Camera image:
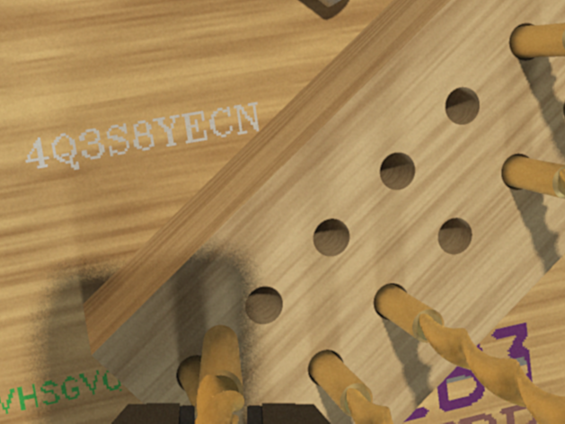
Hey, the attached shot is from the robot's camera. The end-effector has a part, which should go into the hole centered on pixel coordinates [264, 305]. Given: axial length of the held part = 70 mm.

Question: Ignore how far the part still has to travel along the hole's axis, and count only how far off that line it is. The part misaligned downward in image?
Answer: Yes
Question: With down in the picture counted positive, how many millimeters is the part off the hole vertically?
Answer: 3.1 mm
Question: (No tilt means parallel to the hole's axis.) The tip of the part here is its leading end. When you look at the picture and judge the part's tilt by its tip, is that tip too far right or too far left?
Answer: The tip is too far right.
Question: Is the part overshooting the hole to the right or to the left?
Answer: left
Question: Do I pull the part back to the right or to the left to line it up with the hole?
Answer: right
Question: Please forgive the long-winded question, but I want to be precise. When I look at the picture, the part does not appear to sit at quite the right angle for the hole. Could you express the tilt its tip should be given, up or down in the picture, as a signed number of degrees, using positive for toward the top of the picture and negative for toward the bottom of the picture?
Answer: +8°
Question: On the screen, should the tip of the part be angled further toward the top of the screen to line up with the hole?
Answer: Yes
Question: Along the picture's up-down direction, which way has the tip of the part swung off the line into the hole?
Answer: Downward
